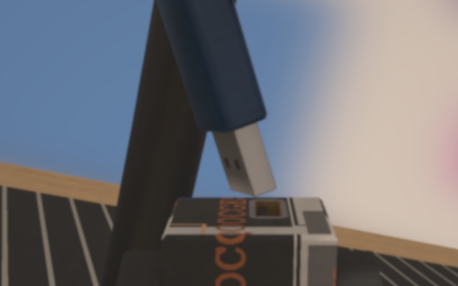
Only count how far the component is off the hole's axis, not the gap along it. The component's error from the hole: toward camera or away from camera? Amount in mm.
Toward camera, 16.3 mm.

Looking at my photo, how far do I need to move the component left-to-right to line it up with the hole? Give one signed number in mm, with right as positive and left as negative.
+2.8 mm

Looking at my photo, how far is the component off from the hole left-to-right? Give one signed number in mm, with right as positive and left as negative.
-2.8 mm

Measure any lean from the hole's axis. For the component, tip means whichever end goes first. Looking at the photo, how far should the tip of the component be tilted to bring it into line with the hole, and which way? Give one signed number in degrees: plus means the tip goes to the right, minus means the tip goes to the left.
-17°

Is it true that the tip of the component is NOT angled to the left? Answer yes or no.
yes
